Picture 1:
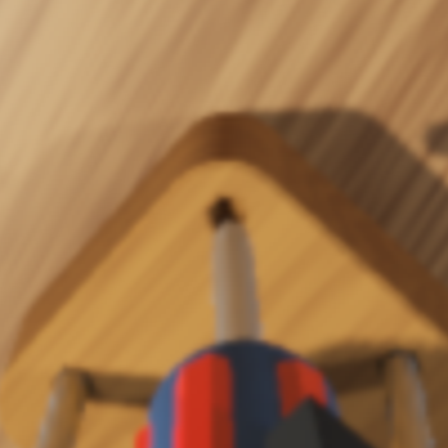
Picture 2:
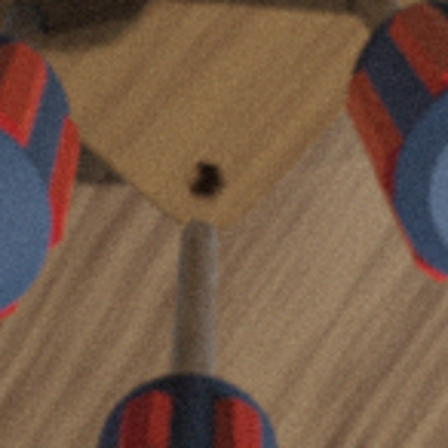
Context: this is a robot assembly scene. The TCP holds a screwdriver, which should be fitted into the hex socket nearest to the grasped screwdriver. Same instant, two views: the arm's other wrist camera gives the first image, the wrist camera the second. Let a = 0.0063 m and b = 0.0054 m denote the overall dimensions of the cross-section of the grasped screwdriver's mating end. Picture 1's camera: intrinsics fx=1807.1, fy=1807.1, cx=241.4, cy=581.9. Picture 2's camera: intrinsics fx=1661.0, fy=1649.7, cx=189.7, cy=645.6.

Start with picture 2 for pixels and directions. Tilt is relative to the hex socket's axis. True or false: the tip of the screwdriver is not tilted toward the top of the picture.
False
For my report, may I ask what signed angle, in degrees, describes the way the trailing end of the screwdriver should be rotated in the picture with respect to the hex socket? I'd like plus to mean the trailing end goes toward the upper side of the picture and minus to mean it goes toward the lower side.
+2°
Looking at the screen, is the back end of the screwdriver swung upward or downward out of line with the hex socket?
downward
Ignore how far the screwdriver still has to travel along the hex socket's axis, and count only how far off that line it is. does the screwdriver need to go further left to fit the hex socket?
no
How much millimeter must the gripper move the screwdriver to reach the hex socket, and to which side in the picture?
1.4 mm to the right
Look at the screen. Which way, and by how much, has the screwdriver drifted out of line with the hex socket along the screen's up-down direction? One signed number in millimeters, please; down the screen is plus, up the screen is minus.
+3.1 mm
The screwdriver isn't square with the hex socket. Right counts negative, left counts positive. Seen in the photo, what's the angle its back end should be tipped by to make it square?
-2°
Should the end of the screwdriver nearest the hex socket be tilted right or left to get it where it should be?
left
